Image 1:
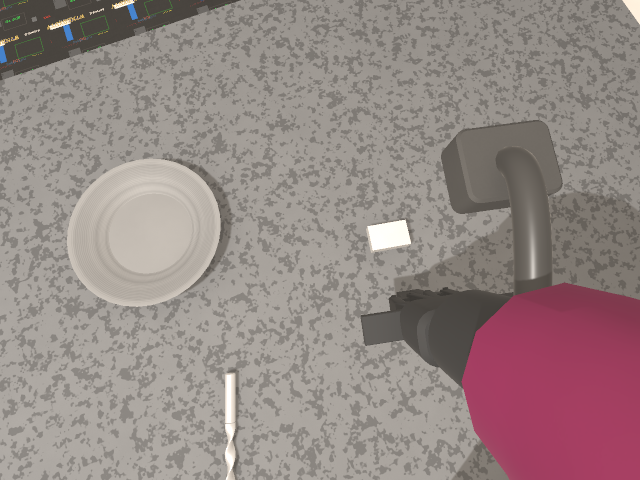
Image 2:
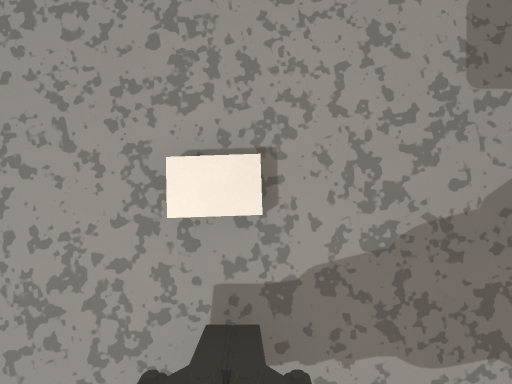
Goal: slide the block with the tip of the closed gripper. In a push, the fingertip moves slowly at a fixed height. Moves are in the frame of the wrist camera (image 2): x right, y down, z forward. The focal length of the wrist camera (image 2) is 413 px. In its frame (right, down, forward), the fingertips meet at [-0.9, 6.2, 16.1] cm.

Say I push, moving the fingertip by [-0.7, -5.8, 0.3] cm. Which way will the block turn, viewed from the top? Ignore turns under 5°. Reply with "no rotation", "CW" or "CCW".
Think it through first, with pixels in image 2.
The push goes from [232, 350] to [216, 202].
In image 2, it goes mostly up.
The center of mass is at [215, 186].
The push's line passes through the center of mass.
Pushing up, through the center of mass, slides it with almost no turn.
Answer: no rotation
